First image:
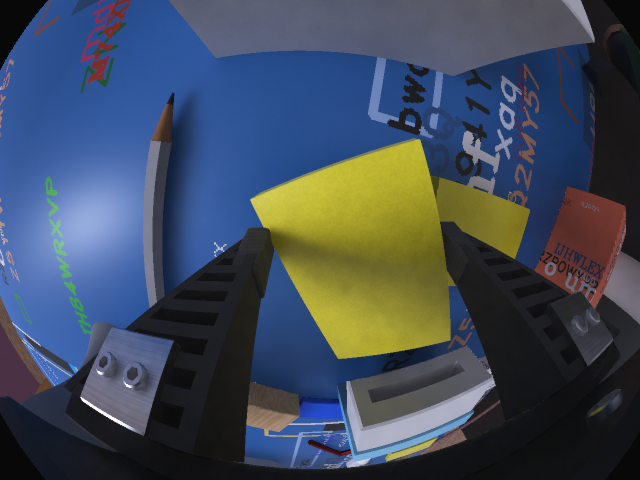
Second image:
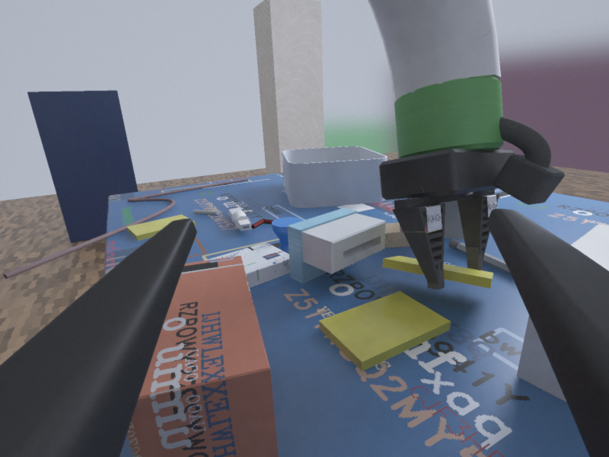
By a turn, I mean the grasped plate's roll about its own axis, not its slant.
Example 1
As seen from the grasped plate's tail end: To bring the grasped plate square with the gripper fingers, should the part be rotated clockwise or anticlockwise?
anticlockwise
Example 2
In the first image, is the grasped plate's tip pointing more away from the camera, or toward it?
away
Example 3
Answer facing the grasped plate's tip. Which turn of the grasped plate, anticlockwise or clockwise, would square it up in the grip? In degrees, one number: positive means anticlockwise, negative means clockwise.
-13
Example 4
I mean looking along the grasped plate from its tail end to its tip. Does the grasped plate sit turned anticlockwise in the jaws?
no
